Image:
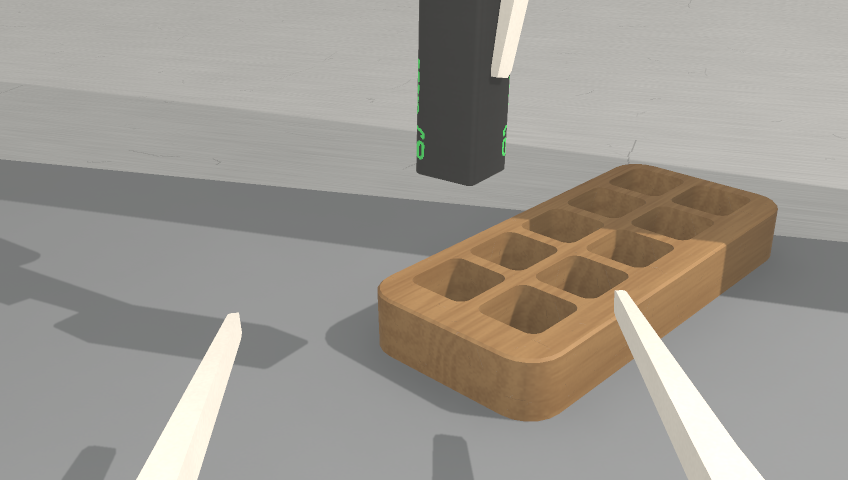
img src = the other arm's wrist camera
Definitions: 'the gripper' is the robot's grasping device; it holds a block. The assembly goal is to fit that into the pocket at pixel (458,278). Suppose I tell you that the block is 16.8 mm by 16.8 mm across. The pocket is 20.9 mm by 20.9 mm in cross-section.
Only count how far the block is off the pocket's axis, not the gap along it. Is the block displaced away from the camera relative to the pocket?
No

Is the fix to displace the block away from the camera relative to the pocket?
Yes

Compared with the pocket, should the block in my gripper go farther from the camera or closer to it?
It should go farther from the camera.

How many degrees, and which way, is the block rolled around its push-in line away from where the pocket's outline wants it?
10° counterclockwise.

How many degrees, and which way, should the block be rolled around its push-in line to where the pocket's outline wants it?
10° clockwise.

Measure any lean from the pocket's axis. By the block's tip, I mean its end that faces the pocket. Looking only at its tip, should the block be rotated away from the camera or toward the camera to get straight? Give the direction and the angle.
Away from the camera, 2°

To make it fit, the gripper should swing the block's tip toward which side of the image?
Right

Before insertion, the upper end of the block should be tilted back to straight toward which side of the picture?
Left
